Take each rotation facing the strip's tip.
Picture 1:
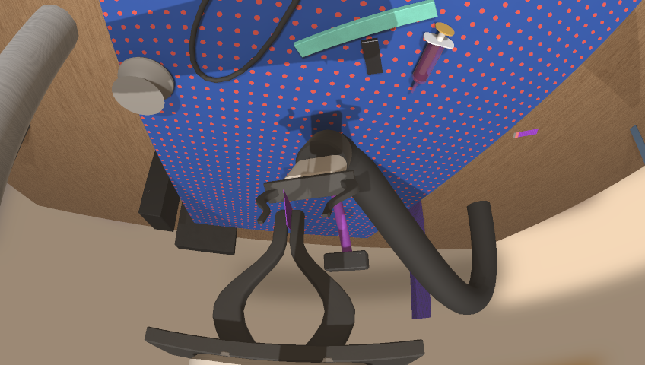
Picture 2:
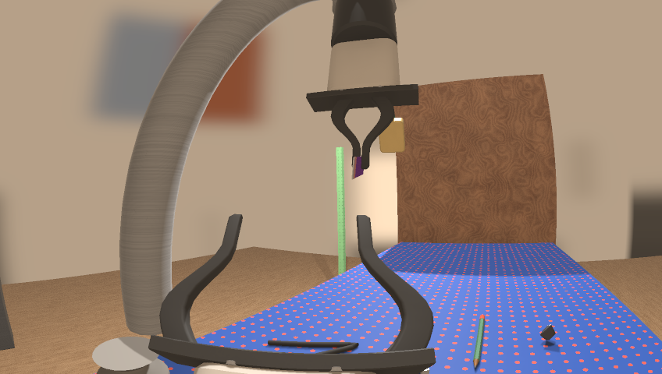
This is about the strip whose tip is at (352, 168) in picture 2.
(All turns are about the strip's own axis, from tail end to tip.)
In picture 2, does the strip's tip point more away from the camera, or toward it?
toward
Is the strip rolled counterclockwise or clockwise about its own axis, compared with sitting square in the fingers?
clockwise
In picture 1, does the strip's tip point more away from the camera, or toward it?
away
